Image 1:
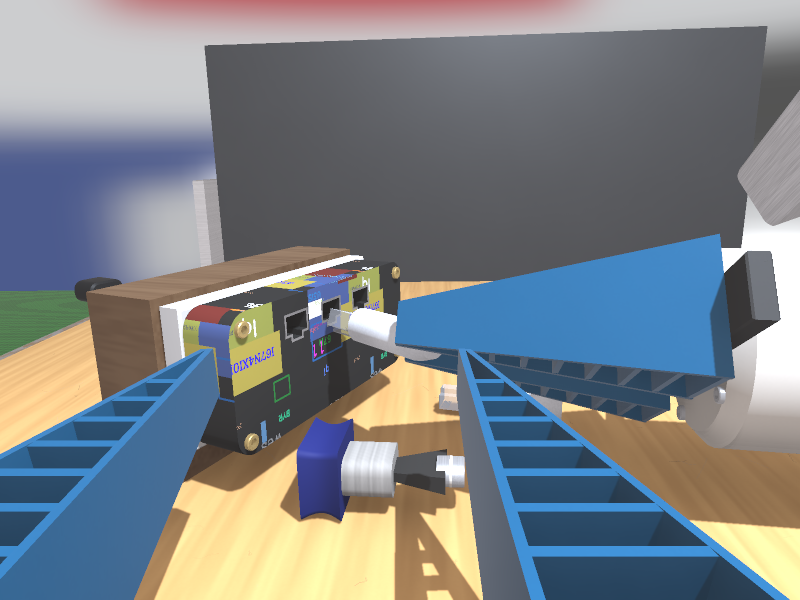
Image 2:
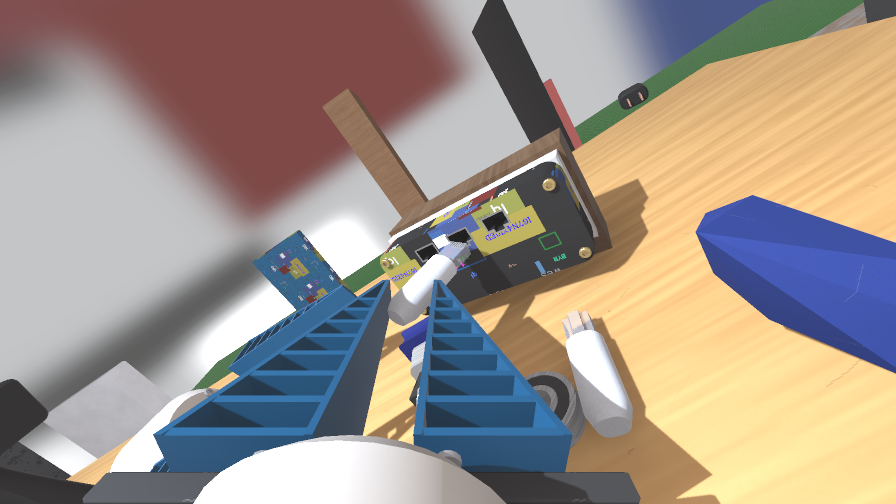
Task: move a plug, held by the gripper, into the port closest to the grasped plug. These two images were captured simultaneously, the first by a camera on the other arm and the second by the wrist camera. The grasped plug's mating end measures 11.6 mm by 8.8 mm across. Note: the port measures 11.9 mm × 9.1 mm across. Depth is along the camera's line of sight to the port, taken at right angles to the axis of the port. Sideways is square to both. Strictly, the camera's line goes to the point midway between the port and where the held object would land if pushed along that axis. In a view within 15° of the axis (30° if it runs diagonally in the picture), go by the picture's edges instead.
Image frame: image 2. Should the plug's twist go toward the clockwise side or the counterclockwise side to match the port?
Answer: counterclockwise
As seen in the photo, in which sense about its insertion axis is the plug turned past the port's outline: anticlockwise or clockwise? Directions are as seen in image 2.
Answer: clockwise
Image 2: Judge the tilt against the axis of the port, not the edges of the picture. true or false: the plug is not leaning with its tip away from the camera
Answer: true
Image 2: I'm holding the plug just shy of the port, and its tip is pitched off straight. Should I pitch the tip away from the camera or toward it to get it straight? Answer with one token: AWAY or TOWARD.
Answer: AWAY
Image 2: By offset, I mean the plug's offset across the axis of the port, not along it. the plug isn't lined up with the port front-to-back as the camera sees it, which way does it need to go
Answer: forward, toward the camera
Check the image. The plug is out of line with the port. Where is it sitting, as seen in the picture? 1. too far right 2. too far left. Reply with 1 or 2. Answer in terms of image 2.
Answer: 1
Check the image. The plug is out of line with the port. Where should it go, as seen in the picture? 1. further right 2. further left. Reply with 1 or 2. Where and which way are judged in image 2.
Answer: 2
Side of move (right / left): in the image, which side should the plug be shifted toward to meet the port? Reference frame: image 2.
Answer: Left
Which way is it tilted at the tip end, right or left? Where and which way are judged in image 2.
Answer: right
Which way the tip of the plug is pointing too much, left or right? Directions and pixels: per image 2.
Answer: It points too much to the right.
